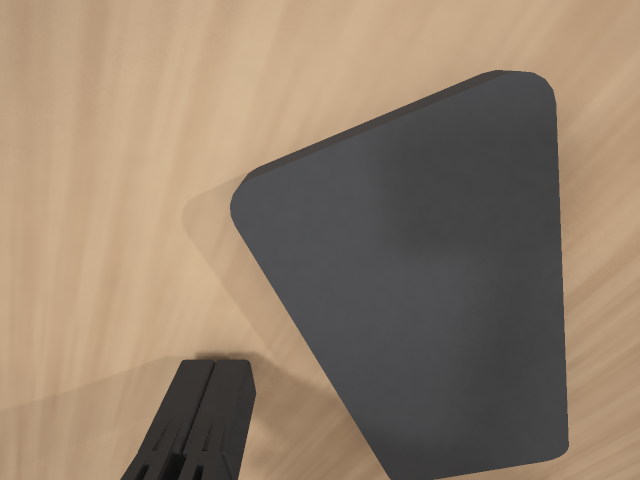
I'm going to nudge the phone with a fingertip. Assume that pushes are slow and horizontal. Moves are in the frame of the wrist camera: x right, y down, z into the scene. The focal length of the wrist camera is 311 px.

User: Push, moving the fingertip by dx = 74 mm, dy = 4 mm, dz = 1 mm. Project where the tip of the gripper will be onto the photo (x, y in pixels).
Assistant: (442, 387)

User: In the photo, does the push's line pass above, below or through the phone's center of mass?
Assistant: Below it

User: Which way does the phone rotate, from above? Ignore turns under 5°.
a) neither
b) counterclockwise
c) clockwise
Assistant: b

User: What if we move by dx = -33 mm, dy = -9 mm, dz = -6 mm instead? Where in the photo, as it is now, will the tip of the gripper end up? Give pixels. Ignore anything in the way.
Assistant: (110, 356)
